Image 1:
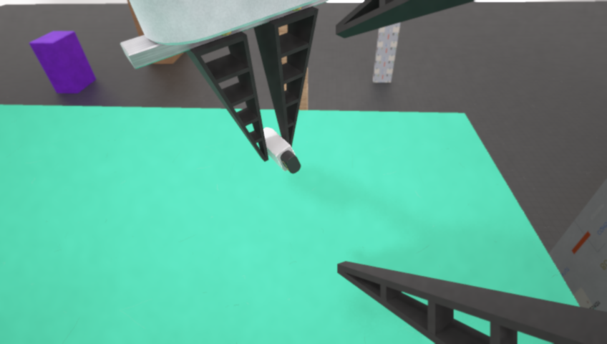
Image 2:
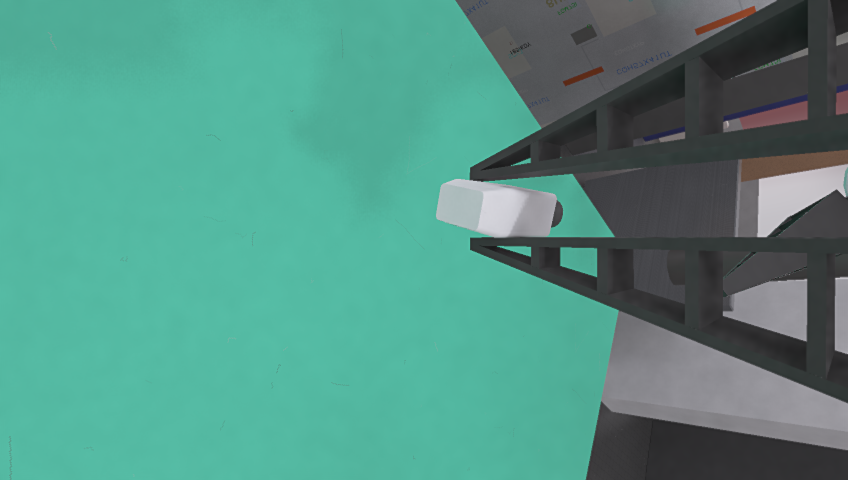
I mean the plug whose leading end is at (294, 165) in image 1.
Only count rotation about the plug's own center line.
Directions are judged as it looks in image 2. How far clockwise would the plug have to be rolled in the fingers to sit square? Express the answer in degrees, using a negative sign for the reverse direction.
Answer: -14
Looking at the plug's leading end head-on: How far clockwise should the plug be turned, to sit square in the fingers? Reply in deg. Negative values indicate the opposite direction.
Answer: 14
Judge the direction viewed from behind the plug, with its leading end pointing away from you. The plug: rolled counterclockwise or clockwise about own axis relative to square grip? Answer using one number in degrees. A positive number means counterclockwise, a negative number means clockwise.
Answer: -14
